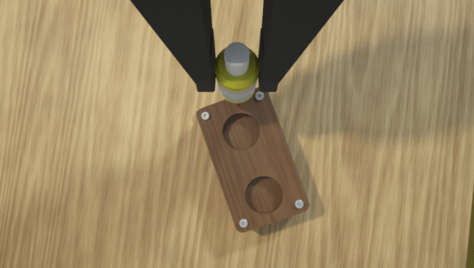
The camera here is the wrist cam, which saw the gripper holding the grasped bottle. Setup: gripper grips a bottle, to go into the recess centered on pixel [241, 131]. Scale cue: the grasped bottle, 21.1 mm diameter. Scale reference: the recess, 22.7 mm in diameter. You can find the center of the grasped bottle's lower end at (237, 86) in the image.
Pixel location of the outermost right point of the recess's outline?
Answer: (259, 131)

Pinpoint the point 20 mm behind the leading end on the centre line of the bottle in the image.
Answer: (237, 74)

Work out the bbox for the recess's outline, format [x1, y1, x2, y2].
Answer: [222, 113, 259, 150]

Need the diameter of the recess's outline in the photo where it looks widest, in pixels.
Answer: 37

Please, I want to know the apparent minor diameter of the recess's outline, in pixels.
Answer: 37

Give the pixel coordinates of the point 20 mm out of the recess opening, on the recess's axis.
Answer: (239, 129)

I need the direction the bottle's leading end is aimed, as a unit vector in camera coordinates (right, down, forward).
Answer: [0.00, 0.12, 0.99]

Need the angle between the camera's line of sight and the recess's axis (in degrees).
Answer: 4

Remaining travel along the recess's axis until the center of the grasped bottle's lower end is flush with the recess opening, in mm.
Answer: Unclear from nearly end-on: probably 0 to 12 mm. A side view would settle it.

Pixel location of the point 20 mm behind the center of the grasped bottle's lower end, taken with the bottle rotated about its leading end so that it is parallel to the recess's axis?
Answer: (234, 78)

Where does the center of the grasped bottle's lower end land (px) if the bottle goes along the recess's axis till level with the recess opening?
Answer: (237, 89)

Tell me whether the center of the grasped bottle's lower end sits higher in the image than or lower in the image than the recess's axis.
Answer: higher

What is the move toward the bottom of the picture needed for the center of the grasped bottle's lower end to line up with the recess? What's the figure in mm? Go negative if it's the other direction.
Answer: 25.8

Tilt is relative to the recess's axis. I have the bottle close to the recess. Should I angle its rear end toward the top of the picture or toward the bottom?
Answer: Bottom

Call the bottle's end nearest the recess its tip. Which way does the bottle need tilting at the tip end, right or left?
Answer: Right
